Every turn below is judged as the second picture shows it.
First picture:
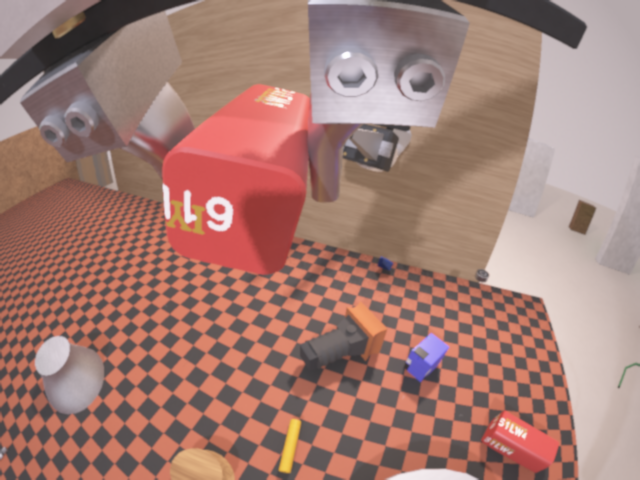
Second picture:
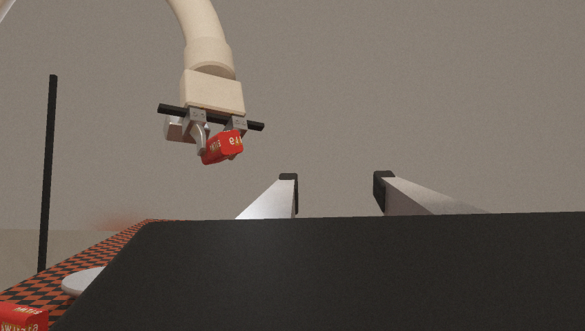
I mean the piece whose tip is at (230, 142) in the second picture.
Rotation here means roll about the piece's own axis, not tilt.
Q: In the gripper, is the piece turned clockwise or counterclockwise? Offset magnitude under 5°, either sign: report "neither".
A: Counterclockwise

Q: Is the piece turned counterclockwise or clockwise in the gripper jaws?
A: Counterclockwise

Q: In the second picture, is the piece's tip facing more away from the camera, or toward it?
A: Toward

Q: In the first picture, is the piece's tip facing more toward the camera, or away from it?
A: Away
